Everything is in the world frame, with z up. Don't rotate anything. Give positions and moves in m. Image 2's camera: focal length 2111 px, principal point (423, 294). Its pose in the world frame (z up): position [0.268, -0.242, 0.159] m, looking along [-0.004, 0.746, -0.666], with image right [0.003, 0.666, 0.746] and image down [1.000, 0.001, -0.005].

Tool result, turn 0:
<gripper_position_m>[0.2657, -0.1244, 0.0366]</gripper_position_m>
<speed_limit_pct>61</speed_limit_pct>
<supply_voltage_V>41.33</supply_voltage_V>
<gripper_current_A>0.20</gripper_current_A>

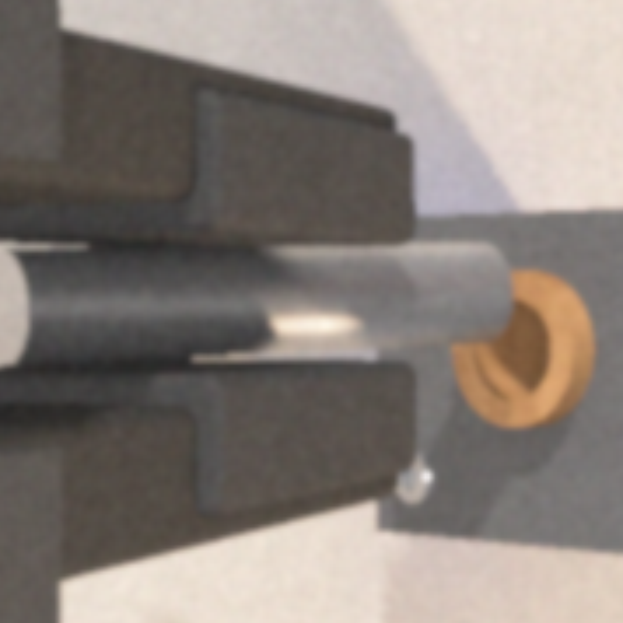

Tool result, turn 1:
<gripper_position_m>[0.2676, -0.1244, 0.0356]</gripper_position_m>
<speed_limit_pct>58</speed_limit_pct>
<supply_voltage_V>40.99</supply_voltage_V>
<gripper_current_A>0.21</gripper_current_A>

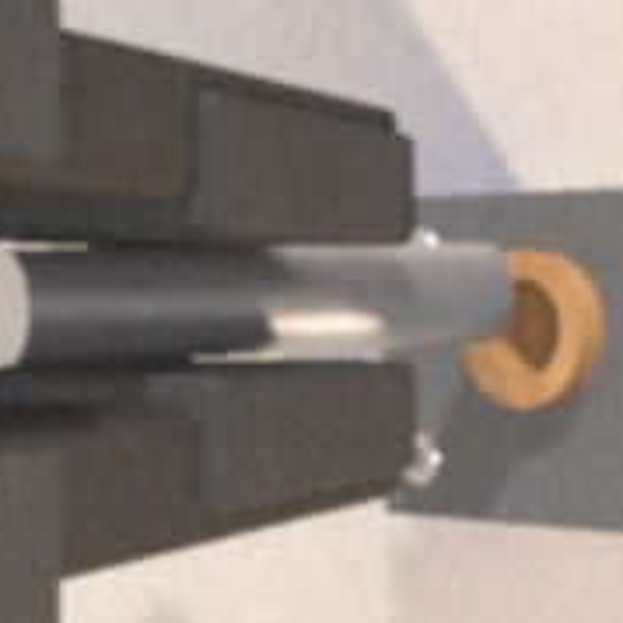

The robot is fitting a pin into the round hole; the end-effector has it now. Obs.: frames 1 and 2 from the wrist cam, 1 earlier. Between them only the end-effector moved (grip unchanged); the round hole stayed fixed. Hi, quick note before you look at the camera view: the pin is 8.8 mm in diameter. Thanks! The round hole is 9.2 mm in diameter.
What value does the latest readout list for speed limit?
58%
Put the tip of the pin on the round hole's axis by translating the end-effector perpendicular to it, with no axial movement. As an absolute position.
[0.2708, -0.1244, 0.0355]
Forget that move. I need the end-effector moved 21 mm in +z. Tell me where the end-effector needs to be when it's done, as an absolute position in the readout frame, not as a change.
[0.2676, -0.1244, 0.0566]
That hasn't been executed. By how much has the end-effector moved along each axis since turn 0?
[0.0019, 0.0000, -0.0010]
